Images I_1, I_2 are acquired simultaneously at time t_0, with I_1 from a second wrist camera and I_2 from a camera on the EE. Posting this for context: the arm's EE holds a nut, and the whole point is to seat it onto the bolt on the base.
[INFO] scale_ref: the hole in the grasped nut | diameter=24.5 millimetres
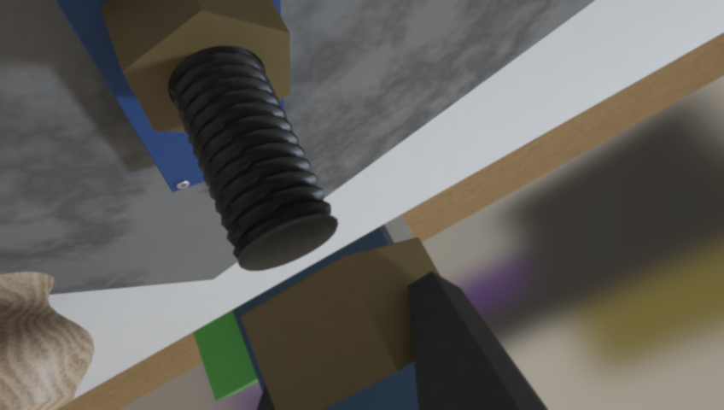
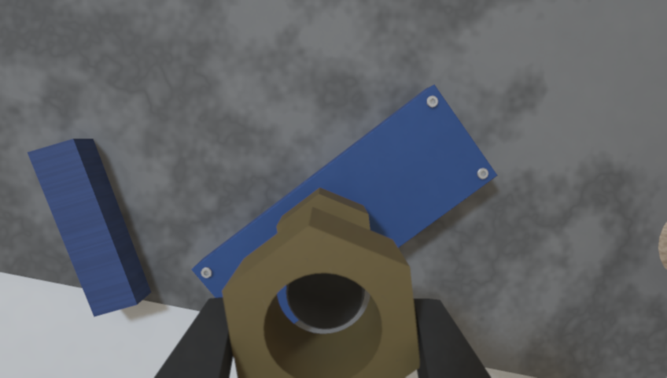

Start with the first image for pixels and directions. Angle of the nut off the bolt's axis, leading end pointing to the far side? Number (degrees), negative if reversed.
0.0
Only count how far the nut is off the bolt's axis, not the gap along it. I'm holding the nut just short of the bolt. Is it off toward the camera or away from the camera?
It's off away from the camera.
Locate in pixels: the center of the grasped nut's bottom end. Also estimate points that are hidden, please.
(331, 286)
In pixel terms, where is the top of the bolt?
(291, 247)
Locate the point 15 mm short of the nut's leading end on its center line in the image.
(361, 351)
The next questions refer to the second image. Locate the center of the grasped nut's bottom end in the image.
(323, 289)
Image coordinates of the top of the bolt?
(325, 293)
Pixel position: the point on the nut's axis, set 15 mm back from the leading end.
(323, 317)
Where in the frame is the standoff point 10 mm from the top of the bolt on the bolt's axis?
(325, 309)
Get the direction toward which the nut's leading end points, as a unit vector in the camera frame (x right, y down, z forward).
[-0.02, -0.14, 0.99]
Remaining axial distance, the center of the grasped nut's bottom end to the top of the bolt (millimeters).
10.7 mm
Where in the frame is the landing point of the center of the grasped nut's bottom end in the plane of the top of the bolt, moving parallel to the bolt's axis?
(324, 274)
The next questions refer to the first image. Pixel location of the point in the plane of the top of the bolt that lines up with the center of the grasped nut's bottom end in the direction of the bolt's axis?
(311, 243)
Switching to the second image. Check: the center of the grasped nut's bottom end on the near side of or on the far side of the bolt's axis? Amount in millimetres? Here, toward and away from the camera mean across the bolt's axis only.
5.9 mm to the near side
